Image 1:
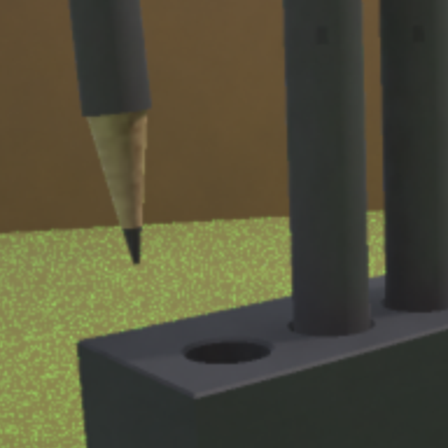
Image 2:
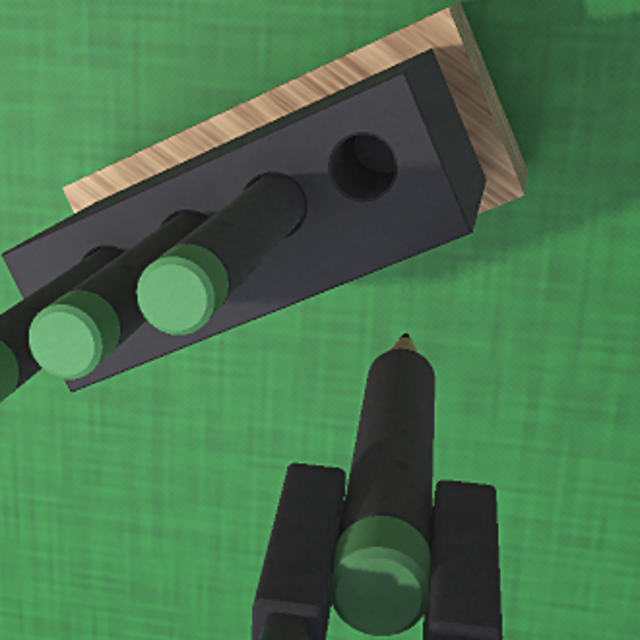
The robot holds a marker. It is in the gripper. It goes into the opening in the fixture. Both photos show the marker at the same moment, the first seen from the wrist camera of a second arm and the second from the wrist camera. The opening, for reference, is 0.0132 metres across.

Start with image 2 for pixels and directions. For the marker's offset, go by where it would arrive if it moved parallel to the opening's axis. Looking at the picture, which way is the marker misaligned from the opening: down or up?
Down

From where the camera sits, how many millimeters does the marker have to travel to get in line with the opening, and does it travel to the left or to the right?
11.0 mm, to the left

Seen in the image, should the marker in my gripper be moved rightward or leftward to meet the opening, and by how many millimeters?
Leftward, 11.0 mm

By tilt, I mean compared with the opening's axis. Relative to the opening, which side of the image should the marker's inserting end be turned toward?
Right

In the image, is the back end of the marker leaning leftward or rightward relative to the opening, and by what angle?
Rightward, 4.4°

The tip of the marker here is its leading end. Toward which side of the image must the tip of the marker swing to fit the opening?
Right
